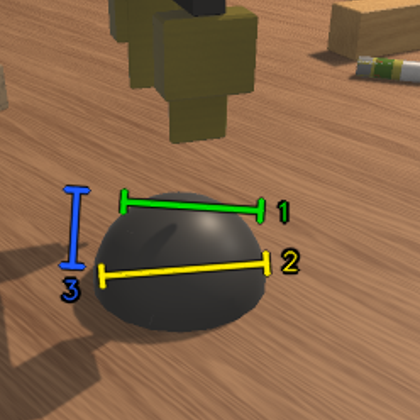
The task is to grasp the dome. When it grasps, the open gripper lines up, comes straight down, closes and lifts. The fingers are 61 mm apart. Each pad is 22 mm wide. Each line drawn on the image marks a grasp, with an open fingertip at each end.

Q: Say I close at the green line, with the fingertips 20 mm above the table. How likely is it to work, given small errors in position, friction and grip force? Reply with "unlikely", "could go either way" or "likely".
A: unlikely
